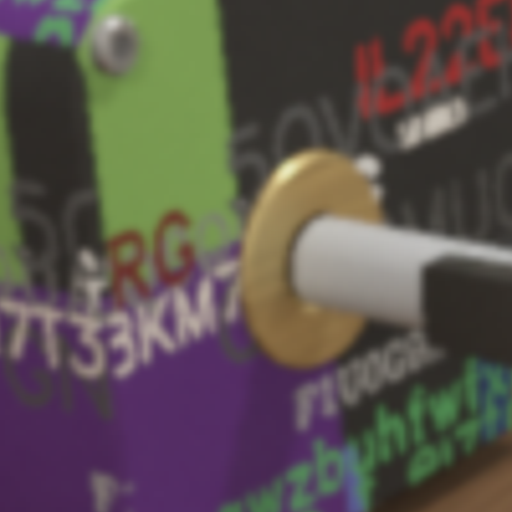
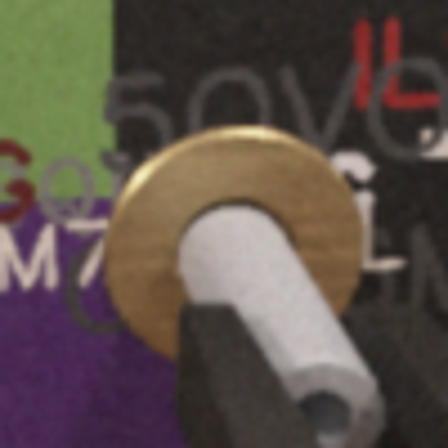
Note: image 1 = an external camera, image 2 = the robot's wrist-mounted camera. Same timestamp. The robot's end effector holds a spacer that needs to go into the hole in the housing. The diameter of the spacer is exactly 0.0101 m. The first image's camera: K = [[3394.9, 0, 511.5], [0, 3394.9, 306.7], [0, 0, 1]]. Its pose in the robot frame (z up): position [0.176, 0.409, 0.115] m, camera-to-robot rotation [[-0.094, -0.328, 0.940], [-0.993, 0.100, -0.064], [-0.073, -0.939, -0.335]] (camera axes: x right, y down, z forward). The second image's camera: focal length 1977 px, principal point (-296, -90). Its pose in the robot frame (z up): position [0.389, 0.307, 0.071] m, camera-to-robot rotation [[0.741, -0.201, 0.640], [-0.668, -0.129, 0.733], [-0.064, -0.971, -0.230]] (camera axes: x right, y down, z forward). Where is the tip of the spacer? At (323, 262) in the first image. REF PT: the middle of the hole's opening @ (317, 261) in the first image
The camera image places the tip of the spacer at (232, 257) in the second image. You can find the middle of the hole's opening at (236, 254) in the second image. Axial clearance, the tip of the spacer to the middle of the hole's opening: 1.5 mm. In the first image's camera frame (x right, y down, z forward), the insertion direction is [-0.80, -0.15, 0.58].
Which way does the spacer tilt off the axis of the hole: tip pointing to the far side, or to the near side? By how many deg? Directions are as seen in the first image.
2 deg to the far side

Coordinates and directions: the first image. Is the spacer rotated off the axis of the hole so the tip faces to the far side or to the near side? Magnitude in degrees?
2 deg to the far side

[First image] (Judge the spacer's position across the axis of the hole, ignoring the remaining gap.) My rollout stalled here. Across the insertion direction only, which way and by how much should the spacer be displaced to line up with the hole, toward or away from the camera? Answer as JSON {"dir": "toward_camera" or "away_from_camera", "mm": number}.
{"dir": "away_from_camera", "mm": 0.8}

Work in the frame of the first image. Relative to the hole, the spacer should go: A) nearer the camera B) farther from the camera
B

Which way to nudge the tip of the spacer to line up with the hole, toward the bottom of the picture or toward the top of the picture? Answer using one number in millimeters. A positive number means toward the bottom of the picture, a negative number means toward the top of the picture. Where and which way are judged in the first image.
0.1
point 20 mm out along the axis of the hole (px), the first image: (457, 286)
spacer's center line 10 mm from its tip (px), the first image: (390, 275)
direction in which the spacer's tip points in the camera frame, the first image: [-0.78, -0.16, 0.61]
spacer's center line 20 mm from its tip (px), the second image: (285, 354)
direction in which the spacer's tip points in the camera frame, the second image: [0.04, -0.23, 0.97]
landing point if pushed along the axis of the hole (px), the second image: (228, 251)
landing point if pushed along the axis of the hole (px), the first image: (313, 260)

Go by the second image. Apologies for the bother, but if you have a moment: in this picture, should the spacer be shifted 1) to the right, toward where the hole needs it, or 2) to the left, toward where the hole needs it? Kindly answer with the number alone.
1

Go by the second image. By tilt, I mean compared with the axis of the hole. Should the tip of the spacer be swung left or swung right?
It should be swung left.

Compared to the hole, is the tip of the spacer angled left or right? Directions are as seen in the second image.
Right.
